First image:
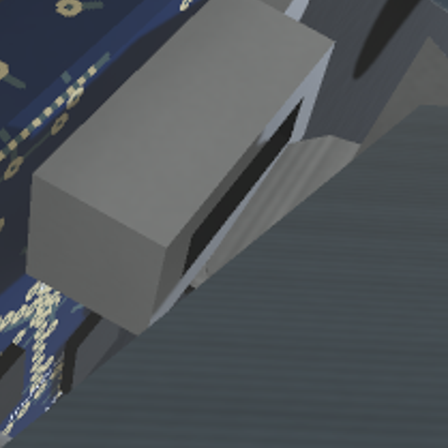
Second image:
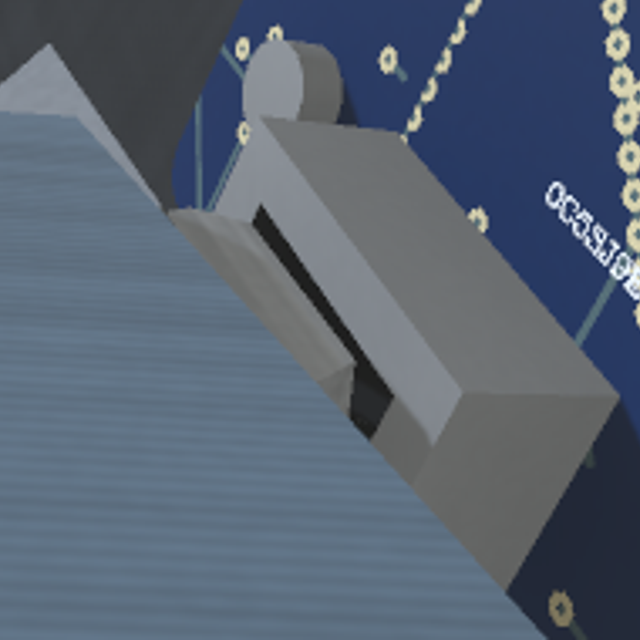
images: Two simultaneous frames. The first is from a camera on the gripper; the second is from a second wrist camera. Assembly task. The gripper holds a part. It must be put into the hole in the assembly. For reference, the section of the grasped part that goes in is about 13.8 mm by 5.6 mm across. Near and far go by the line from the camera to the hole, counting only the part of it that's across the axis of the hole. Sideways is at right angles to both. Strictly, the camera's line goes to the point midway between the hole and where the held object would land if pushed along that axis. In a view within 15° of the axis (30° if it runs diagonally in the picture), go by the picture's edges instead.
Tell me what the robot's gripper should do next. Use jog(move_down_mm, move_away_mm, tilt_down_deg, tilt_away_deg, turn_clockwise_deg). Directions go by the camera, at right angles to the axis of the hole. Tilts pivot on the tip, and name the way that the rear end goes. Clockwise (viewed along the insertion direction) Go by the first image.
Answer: jog(-1.9, -0.9, 9, 15, 5)
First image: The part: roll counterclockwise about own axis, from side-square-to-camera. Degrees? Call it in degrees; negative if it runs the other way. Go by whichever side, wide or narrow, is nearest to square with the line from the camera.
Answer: -28
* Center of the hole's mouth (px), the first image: (245, 182)
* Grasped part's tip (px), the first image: (253, 219)
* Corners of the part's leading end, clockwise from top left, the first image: (288, 143), (296, 179), (216, 300), (204, 266)
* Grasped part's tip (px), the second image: (295, 326)
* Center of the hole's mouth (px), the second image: (299, 339)
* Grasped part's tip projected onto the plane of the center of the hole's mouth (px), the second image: (324, 327)
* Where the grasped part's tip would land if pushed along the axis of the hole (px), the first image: (232, 207)
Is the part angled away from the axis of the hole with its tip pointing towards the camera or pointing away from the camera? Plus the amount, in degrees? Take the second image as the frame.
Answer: Towards, 12 degrees
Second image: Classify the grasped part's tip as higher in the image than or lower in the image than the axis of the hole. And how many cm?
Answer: Higher, 0.1 cm
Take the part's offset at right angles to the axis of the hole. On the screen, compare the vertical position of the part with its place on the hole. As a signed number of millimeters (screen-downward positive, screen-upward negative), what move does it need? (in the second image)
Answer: +1 mm
